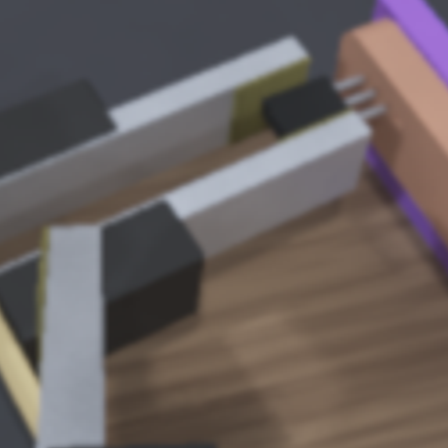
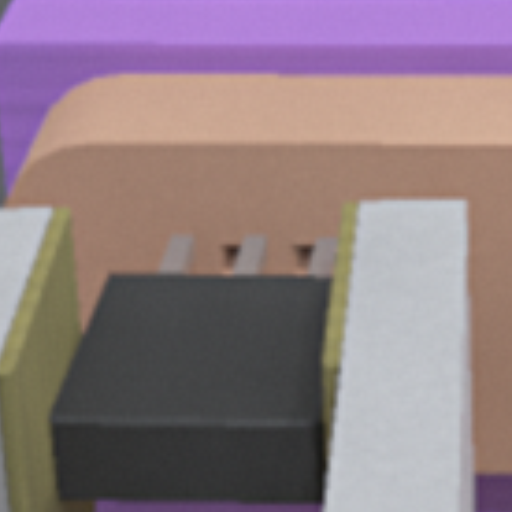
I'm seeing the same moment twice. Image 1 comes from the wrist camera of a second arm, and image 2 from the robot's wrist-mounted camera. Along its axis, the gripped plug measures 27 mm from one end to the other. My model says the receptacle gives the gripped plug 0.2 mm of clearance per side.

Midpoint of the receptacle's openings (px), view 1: (386, 106)
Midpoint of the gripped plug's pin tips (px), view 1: (373, 93)
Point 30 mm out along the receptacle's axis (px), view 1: (278, 150)
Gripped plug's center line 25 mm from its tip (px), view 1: (283, 127)
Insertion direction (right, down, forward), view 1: [0.90, -0.36, 0.25]
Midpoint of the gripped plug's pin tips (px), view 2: (256, 245)
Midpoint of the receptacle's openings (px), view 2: (309, 261)
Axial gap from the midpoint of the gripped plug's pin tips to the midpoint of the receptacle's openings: 1.8 mm
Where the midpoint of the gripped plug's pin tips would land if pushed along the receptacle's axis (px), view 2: (260, 232)
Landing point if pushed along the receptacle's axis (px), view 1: (380, 90)
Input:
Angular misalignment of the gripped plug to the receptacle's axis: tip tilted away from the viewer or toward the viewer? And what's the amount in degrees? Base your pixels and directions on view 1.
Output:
Away, 0.2°
